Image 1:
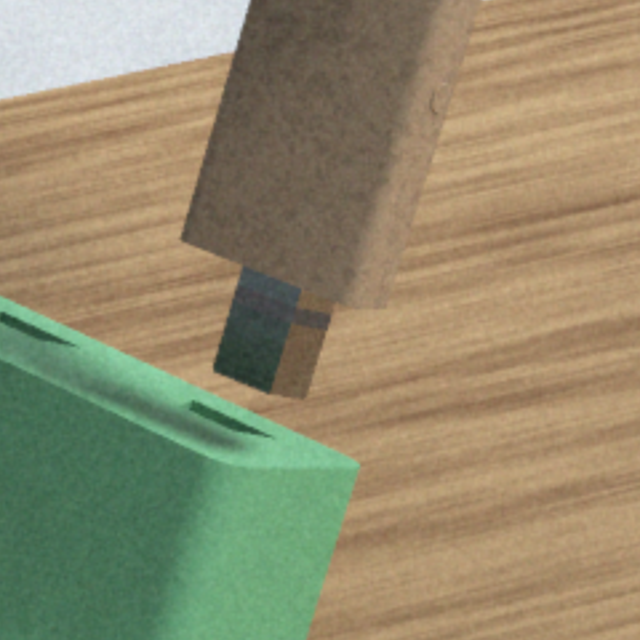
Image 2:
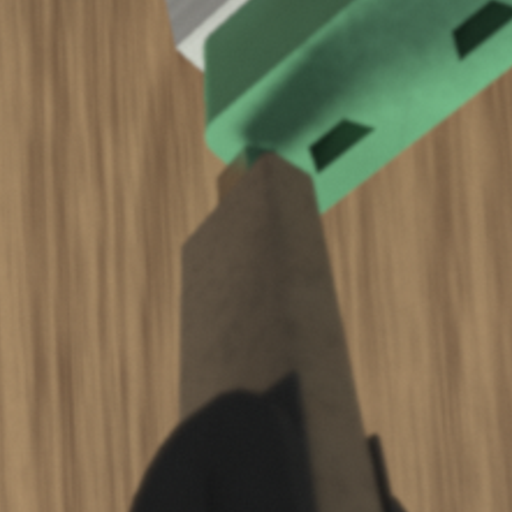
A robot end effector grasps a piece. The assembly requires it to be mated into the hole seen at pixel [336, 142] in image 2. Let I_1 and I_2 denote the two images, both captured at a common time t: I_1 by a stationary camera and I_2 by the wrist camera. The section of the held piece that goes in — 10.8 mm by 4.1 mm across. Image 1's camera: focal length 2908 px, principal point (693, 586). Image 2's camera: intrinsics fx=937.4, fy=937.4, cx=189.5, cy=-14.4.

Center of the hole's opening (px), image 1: (220, 418)
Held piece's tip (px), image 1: (250, 382)
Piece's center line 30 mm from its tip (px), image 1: (337, 93)
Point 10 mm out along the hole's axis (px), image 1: (247, 328)
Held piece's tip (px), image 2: (241, 167)
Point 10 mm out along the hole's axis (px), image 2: (345, 181)
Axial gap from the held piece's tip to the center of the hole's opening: 7.4 mm
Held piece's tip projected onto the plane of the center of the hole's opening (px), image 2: (239, 139)
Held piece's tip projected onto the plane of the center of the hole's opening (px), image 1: (229, 452)
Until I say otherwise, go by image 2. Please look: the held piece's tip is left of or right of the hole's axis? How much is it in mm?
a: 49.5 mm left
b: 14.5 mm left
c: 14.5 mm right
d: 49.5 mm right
b
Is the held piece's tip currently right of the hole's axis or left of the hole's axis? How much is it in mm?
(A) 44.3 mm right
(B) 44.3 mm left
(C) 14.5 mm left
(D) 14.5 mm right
C
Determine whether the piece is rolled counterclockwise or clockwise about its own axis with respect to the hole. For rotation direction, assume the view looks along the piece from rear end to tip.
Counterclockwise
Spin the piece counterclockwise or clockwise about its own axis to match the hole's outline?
Clockwise
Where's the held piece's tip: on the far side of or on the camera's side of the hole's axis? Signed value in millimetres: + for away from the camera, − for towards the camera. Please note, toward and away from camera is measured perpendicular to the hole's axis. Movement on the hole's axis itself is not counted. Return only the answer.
-3.3
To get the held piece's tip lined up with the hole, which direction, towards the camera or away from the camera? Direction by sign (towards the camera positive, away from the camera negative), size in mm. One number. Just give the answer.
-3.3
